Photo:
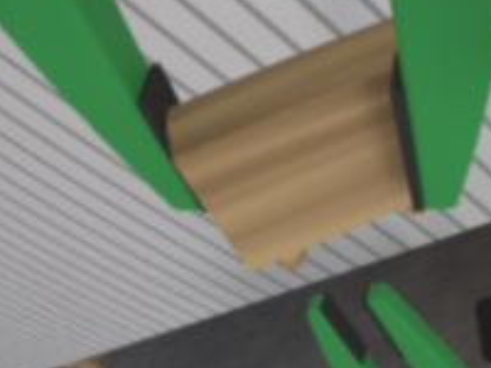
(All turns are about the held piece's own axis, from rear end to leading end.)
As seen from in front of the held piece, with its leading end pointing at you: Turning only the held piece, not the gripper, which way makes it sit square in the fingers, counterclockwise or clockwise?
Counterclockwise
